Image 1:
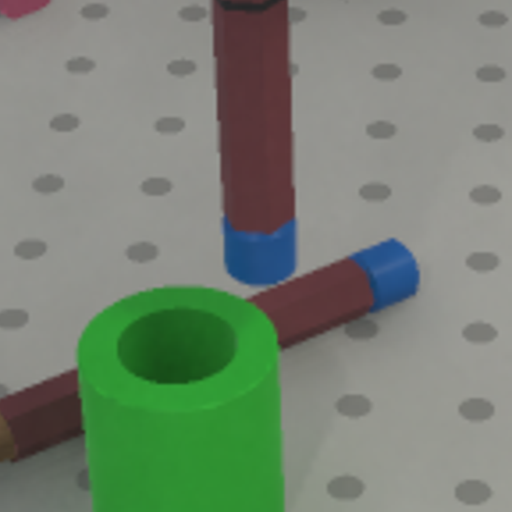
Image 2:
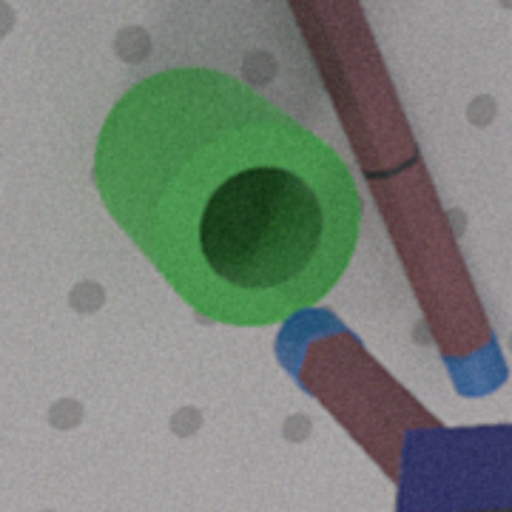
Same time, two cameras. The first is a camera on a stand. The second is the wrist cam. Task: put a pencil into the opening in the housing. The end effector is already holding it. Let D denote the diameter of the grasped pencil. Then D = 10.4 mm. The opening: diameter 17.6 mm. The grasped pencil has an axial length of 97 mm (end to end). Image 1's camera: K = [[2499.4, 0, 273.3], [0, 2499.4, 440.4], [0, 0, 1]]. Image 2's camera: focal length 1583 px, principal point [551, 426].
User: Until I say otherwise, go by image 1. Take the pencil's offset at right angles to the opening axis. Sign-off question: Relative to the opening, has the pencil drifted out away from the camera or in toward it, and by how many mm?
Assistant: Out away from the camera, 4.0 mm

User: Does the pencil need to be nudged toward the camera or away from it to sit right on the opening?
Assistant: Toward it

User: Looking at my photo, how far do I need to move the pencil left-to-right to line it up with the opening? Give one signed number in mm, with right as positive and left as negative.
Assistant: -12.7 mm
